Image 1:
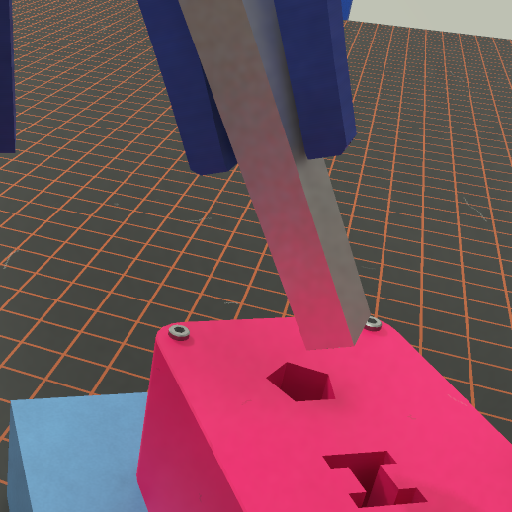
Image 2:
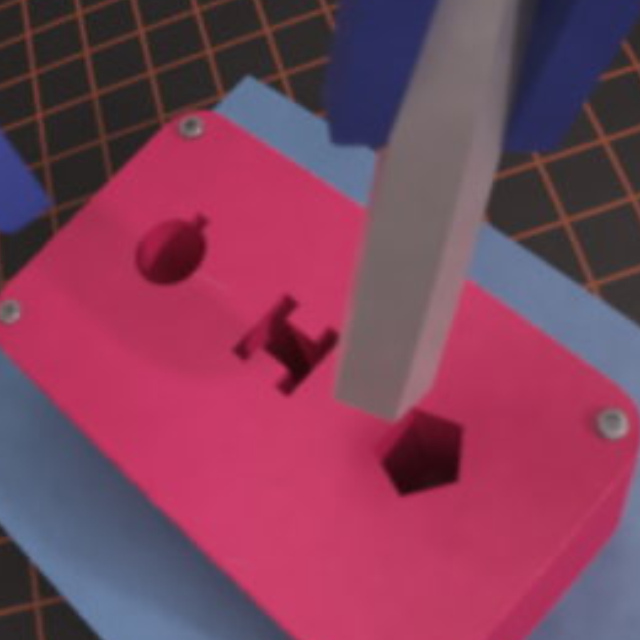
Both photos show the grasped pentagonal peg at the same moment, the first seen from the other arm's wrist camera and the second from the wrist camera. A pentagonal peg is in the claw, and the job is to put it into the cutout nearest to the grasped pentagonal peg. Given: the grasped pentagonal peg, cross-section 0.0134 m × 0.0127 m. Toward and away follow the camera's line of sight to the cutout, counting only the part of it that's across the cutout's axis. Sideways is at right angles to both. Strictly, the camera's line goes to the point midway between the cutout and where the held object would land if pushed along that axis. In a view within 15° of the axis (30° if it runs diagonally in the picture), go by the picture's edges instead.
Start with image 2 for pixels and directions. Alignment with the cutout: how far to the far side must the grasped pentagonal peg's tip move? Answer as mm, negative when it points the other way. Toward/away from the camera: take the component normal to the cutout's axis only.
-4.8
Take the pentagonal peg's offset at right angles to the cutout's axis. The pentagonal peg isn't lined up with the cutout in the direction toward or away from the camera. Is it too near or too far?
Too far
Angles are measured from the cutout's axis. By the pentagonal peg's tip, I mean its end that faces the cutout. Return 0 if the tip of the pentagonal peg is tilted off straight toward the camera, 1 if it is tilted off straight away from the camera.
0
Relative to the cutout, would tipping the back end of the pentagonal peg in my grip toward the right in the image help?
No
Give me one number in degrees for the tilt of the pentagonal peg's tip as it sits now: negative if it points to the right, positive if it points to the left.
+24°
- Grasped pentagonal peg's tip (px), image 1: [333, 329]
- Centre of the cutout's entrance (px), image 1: [302, 382]
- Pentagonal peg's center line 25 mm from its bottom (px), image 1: [297, 223]
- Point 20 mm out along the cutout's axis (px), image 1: [323, 296]
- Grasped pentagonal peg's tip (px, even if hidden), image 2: [376, 386]
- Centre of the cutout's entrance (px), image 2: [420, 451]
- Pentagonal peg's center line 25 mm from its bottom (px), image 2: [415, 235]
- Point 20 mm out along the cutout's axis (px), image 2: [404, 399]
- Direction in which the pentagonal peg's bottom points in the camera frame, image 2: [0.00, 0.74, 0.68]
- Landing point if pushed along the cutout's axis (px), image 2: [392, 428]
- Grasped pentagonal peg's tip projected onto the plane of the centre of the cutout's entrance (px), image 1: [314, 399]
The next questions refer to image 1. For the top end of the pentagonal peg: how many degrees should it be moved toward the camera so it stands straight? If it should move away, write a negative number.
-17°
